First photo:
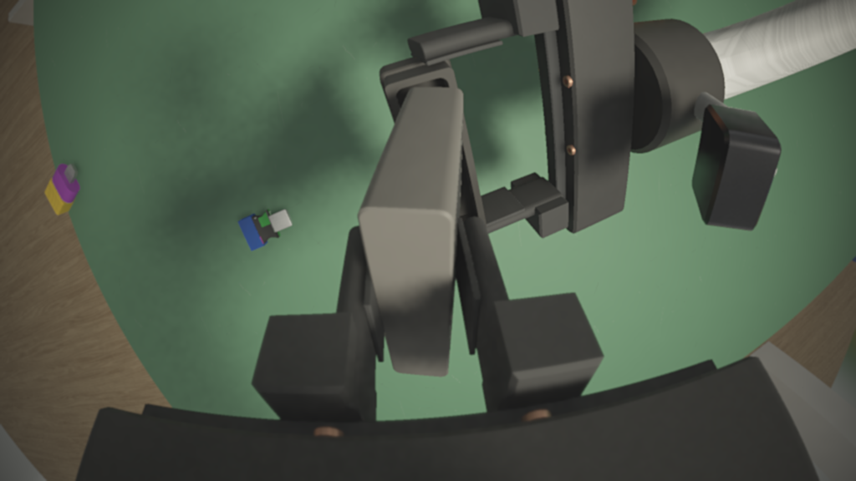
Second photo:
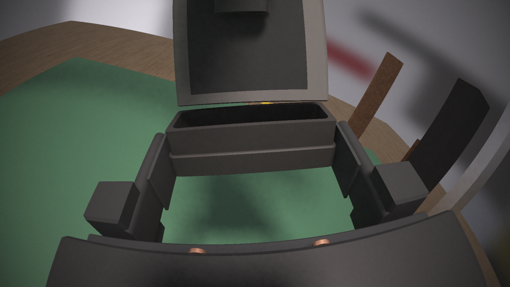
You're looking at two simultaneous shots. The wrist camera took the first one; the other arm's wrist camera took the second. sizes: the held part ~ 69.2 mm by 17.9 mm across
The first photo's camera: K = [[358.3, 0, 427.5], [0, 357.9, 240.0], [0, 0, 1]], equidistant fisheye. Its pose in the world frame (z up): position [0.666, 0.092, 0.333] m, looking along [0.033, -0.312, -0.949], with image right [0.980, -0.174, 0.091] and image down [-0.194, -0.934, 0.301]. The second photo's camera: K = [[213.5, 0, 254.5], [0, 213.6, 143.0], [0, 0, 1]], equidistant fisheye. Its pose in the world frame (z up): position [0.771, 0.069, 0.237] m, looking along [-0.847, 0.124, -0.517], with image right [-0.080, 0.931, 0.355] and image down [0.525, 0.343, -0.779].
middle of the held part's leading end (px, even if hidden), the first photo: (437, 174)
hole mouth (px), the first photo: (443, 167)
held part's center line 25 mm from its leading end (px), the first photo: (430, 218)
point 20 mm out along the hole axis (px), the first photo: (454, 195)
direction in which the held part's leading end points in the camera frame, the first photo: [0.11, -0.70, 0.71]
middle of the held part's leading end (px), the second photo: (250, 100)
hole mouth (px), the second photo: (250, 114)
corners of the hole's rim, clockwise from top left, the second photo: (181, 112), (317, 103), (330, 118), (171, 128)
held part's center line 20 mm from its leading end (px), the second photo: (248, 57)
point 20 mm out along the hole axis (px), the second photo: (247, 71)
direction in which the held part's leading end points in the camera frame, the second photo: [0.05, 0.96, 0.28]
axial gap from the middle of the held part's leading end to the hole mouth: 5.2 mm
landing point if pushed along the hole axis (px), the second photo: (251, 111)
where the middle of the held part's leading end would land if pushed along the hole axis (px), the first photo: (434, 168)
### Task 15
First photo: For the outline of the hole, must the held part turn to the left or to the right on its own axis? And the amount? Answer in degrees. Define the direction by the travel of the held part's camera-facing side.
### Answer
13 degrees left
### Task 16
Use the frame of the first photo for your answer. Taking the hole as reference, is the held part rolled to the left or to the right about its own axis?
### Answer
right
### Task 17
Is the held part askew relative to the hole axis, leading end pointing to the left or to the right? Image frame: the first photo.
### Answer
right
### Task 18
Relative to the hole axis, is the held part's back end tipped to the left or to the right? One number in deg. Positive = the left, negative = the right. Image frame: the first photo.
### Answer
15
